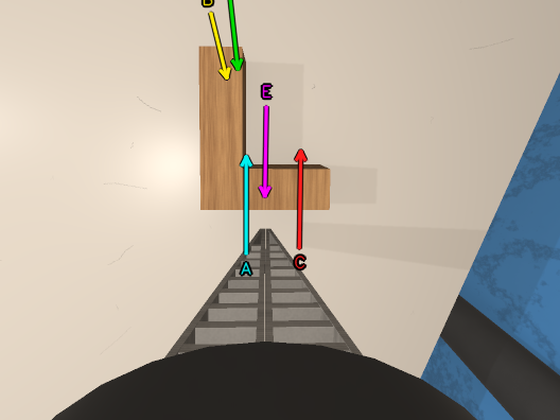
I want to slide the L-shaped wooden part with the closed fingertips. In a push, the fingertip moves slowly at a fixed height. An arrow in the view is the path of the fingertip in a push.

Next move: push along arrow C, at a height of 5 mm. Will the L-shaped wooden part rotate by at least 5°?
Yes.
